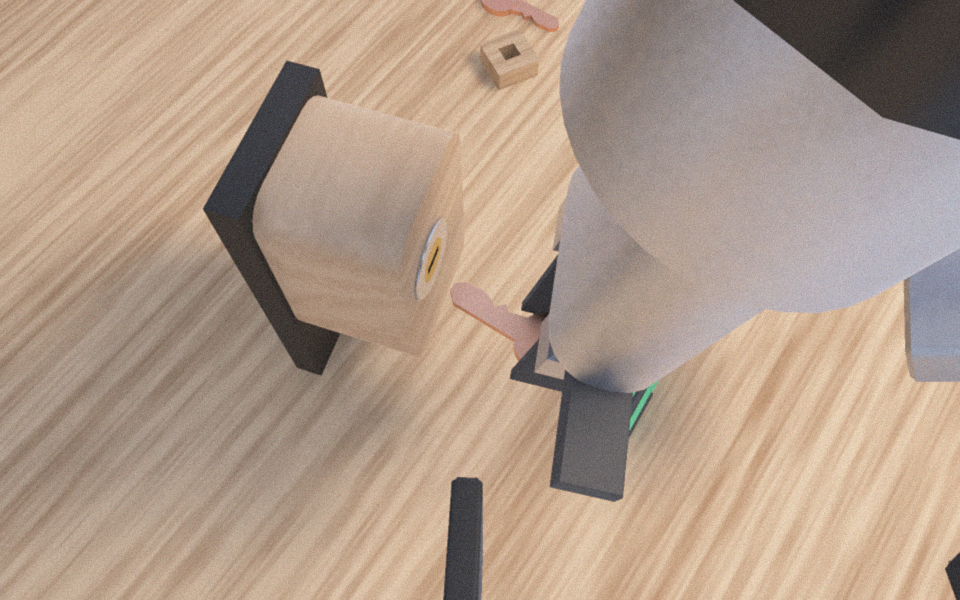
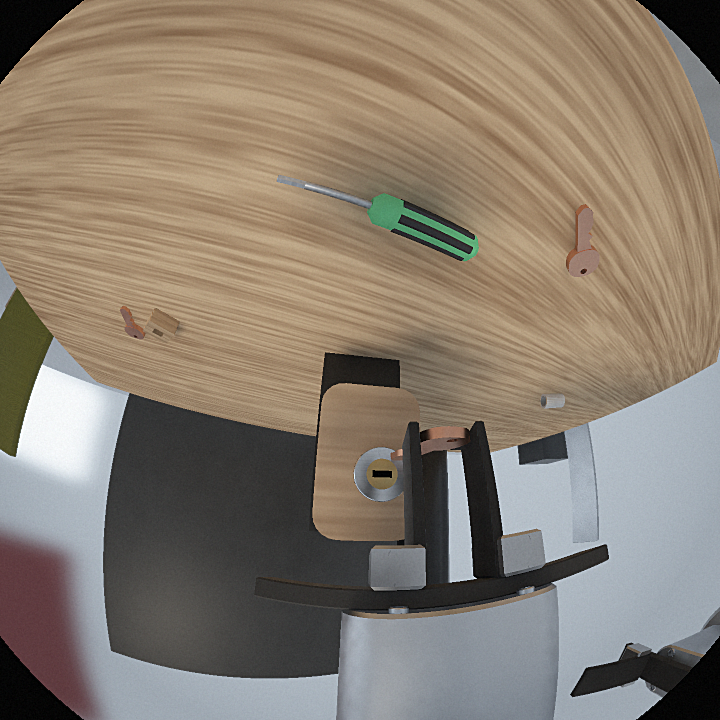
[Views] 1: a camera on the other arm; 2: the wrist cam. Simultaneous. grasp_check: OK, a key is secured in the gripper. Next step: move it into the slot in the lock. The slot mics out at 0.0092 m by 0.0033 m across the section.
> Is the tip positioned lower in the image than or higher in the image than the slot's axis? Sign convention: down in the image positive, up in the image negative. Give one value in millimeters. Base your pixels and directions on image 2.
-7

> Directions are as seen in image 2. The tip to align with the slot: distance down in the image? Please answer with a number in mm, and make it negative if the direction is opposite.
7

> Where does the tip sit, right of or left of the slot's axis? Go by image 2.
Right

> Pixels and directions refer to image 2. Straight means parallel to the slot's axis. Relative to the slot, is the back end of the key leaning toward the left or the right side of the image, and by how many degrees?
Toward the right side, 14 degrees

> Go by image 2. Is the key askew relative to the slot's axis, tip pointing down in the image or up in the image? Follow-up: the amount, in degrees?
Down, 2 deg

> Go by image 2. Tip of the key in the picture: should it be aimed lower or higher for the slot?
higher
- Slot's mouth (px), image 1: (433, 259)
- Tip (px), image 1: (452, 288)
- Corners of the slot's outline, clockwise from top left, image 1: (438, 244), (438, 249), (428, 275), (427, 270)
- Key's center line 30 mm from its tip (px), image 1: (535, 337)
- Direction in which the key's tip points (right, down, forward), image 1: [-0.84, -0.51, 0.19]
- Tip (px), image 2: (395, 457)
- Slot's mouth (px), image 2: (382, 474)
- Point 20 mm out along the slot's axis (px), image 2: (393, 469)
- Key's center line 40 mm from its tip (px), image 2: (453, 434)
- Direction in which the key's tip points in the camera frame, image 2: [-0.38, 0.47, 0.80]
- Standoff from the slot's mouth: 7 mm
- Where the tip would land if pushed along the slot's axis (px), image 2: (391, 459)
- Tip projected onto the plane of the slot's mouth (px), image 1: (430, 281)
